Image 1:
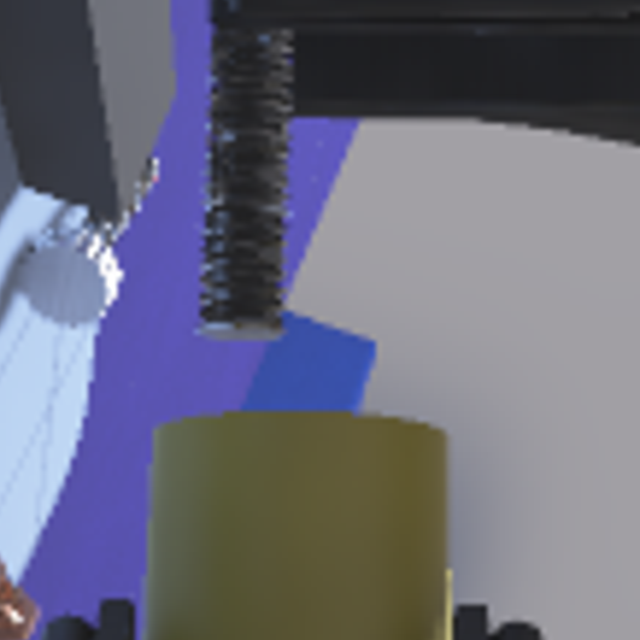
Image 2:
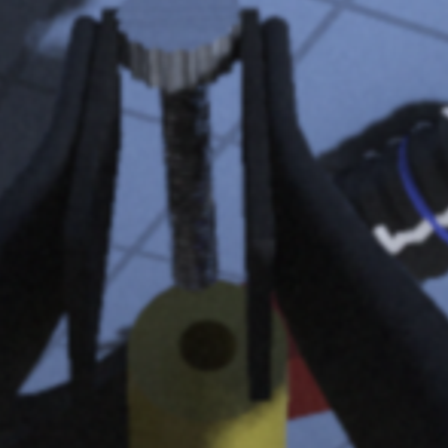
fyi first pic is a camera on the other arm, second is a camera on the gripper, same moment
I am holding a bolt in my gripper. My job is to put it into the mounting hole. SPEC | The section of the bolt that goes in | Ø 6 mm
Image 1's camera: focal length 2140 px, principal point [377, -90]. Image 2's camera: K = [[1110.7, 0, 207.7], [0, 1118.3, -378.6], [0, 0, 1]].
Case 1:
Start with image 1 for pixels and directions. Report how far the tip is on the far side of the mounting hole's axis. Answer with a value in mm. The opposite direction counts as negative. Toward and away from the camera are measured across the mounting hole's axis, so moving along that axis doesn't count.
-1.4

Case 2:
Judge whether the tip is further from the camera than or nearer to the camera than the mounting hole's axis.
nearer

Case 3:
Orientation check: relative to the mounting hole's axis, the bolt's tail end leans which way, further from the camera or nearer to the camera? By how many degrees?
3° nearer

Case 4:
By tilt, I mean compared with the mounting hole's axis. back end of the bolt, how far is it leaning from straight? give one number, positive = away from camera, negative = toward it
-3°
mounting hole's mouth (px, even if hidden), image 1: [301, 437]
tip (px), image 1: [241, 334]
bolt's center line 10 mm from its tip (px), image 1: [246, 186]
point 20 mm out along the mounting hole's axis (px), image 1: [309, 143]
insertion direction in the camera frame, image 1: [-0.01, 0.92, -0.40]
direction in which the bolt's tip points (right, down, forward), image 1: [-0.02, 0.93, -0.35]
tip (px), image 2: [195, 274]
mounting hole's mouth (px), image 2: [207, 345]
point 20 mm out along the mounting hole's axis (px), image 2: [207, 207]
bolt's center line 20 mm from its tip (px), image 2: [186, 136]
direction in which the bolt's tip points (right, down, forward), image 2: [0.05, 0.96, 0.26]
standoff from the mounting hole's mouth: 6.3 mm
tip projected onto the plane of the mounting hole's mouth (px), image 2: [195, 315]
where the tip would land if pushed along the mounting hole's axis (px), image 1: [237, 432]
